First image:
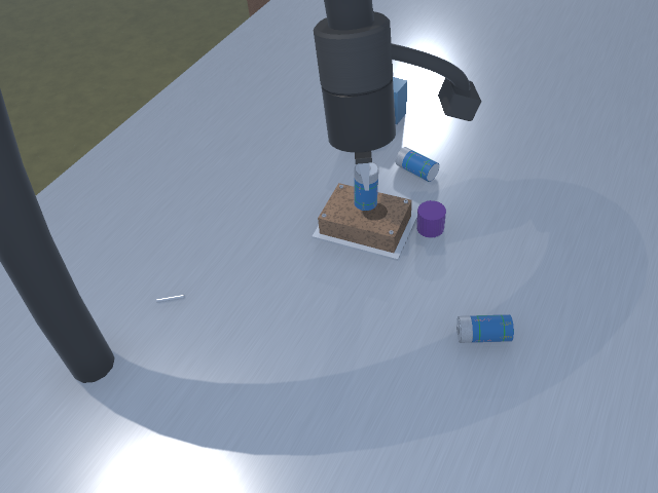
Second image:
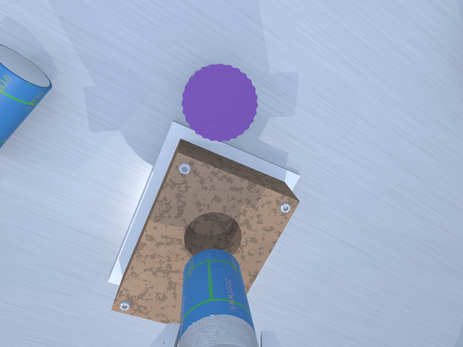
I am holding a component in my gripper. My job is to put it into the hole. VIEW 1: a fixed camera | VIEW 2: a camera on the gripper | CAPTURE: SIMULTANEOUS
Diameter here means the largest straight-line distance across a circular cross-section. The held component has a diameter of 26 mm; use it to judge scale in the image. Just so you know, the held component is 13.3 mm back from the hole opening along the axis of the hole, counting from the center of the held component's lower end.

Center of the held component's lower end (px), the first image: [365, 202]
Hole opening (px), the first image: [375, 211]
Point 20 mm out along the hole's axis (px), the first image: [374, 198]
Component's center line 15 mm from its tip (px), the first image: [365, 192]
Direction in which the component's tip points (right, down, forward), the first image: [0.03, 0.68, 0.74]
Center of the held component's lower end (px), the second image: [212, 273]
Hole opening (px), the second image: [213, 238]
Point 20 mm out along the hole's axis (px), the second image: [216, 263]
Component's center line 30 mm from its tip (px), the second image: [216, 325]
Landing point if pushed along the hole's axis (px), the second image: [210, 256]
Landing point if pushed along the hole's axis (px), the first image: [365, 211]

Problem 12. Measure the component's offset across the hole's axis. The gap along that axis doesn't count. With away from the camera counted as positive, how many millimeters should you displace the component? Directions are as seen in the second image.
-10.2 mm

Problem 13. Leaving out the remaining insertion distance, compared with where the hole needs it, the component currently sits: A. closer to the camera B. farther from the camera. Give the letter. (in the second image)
B

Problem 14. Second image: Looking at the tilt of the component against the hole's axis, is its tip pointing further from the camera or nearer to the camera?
Further

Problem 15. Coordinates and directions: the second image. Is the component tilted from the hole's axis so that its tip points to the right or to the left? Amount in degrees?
0.0 deg

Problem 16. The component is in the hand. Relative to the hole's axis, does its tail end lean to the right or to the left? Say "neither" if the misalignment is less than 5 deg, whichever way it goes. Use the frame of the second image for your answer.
neither

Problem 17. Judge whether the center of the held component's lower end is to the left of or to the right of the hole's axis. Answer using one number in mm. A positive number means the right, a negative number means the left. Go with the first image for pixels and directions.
-10.4

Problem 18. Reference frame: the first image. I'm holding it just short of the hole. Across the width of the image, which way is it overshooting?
To the left.

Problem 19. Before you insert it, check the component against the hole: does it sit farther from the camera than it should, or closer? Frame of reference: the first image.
Farther

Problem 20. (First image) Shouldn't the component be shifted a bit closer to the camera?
Yes
